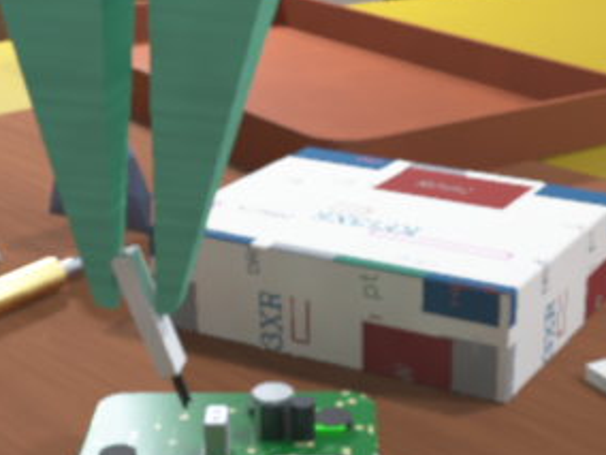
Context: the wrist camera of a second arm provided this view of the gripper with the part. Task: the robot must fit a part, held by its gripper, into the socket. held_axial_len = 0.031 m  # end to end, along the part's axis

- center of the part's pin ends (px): (188, 404)
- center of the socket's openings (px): (216, 414)
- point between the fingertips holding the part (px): (138, 308)
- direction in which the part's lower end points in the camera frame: [0.32, 0.88, 0.34]
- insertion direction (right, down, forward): [0.00, 0.93, 0.38]
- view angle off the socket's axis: 63 deg
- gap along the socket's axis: 0.0018 m
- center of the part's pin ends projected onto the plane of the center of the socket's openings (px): (188, 413)

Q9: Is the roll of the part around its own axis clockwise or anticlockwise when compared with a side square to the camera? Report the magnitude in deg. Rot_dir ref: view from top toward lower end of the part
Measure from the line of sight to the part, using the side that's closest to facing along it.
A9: Can't tell exactly from this view: probably between 64 deg clockwise and 9 deg clockwise. I'd look again from closer, or from another side.

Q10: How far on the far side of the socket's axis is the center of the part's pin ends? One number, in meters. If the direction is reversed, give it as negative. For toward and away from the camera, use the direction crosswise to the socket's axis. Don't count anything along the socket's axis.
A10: 0.0011

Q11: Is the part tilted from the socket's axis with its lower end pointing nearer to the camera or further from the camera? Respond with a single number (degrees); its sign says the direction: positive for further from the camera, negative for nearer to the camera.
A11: -3

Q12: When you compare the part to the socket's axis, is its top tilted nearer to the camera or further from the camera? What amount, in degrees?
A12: further, 3 deg

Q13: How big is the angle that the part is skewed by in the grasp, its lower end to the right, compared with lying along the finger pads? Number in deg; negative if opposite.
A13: 23

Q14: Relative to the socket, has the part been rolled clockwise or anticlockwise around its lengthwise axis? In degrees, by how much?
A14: Hard to tell from this view: probably between 22 deg clockwise and 32 deg anticlockwise. I'd look again from closer, or from another side.

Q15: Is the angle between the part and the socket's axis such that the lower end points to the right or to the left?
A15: right
